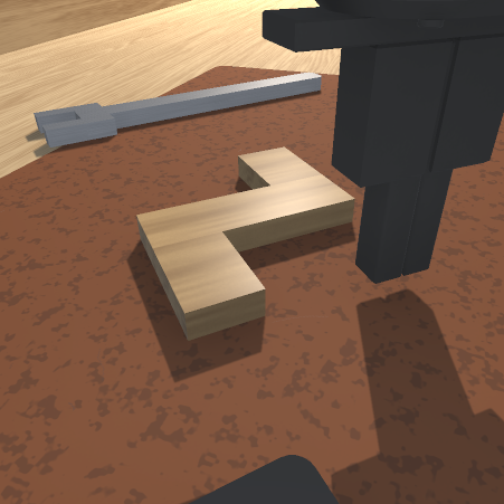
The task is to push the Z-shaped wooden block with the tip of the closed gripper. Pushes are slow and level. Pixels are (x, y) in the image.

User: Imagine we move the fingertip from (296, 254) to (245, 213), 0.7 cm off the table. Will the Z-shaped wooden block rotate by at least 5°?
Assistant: No
